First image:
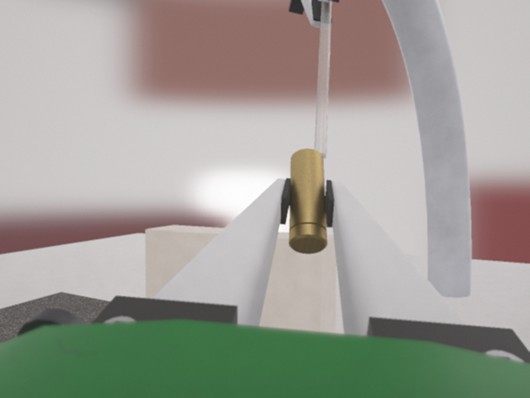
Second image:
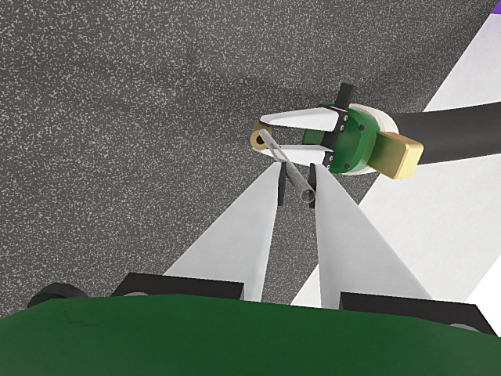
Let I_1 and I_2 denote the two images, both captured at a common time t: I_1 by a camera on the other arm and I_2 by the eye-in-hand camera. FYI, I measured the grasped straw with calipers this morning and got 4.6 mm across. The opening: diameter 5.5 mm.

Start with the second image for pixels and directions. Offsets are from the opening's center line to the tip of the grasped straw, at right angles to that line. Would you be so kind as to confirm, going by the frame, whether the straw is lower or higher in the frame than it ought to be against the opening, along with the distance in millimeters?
Higher, 4.7 mm

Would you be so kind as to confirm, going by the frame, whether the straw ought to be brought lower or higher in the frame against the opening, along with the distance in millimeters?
Lower, 4.7 mm

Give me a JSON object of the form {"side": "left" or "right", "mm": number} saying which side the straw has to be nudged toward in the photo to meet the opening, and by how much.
{"side": "left", "mm": 1.3}

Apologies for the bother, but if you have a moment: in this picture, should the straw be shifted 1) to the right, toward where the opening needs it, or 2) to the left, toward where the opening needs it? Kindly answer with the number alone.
2

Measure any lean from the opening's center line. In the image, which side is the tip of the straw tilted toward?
Left
